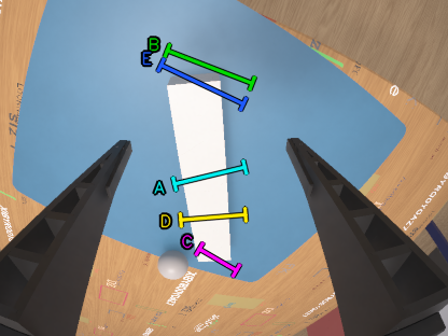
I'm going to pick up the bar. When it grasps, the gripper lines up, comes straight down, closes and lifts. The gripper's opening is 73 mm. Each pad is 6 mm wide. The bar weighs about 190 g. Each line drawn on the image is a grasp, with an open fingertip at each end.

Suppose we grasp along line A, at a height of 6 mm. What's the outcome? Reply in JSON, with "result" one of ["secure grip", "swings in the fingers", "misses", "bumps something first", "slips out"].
{"result": "secure grip"}
